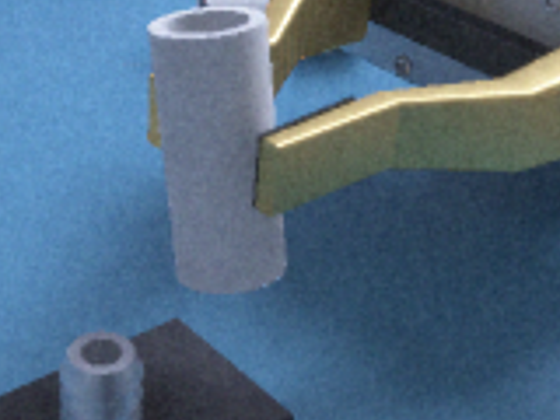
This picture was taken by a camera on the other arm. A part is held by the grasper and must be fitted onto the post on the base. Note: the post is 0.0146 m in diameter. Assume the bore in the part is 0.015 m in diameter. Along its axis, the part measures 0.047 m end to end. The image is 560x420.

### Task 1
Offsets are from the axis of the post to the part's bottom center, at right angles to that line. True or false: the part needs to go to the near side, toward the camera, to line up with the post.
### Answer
True

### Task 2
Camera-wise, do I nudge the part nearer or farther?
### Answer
nearer

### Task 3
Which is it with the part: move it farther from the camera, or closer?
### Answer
Move it closer to the camera, 22.1 mm.

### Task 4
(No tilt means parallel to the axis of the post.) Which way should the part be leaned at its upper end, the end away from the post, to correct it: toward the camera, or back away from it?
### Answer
Toward the camera

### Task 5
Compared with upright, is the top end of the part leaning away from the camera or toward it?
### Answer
away

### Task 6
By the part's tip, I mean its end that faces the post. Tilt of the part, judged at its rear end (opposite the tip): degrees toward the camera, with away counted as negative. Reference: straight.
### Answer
-10°

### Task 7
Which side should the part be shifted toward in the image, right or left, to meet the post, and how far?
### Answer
Left, 22.4 mm

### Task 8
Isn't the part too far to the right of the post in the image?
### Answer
Yes

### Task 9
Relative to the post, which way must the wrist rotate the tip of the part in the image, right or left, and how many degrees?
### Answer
Left, 8 degrees
